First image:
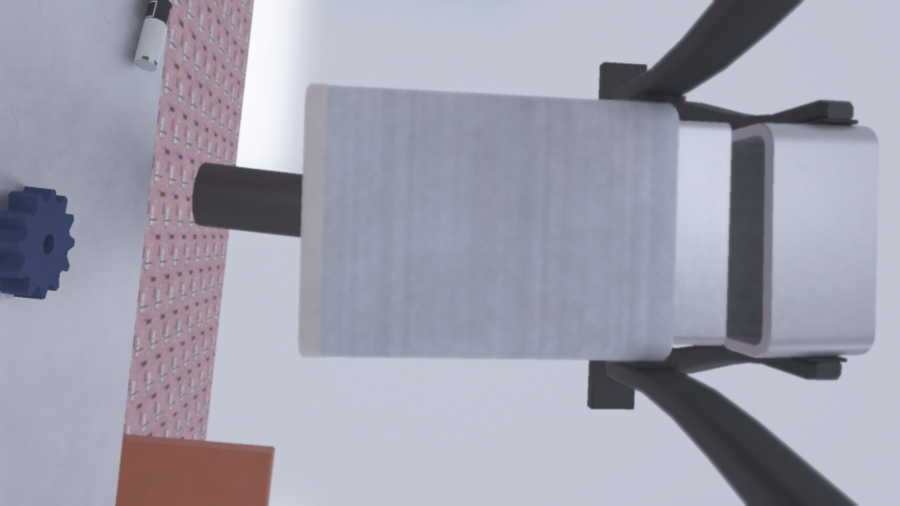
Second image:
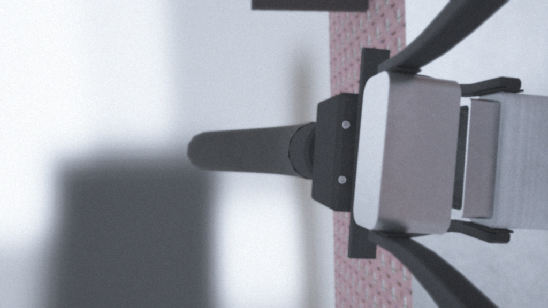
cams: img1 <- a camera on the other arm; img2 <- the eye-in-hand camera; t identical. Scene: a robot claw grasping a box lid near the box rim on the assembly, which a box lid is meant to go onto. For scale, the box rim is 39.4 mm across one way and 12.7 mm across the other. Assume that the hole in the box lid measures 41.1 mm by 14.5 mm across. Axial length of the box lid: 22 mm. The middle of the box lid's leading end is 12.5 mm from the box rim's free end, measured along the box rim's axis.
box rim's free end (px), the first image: [710, 235]
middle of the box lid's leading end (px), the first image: [742, 240]
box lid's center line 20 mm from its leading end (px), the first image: [832, 240]
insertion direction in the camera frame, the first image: [-0.99, -0.03, -0.11]
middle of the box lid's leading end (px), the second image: [438, 157]
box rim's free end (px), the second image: [455, 157]
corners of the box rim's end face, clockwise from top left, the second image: [449, 101], [471, 97], [462, 218], [441, 212]
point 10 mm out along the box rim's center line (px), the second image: [427, 155]
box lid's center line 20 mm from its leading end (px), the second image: [376, 151]
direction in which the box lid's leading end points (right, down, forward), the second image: [0.98, 0.10, 0.15]
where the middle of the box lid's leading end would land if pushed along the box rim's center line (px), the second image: [475, 160]
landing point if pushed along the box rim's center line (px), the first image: [683, 238]
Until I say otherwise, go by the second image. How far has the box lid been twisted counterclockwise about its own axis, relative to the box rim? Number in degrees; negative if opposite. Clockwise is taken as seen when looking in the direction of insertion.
+1.6
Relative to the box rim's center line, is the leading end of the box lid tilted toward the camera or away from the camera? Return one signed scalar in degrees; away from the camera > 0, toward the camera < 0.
+1.8
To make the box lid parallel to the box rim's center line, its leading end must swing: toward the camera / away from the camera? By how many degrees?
toward, 1.8 degrees
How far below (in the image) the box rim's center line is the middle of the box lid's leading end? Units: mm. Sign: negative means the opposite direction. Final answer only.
0
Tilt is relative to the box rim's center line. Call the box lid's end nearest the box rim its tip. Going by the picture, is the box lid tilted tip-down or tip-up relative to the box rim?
tip-down
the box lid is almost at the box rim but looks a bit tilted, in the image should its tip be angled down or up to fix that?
its tip should be angled up.
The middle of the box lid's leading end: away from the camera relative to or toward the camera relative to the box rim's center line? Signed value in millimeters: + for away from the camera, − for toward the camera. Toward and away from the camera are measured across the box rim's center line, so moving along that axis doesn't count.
-11
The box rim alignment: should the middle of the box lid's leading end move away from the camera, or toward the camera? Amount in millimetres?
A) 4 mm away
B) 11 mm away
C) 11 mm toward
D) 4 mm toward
B
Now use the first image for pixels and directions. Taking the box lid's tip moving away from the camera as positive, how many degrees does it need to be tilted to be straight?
1.9°
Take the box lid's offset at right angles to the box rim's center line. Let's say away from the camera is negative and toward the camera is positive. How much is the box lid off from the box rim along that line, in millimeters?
-11 mm
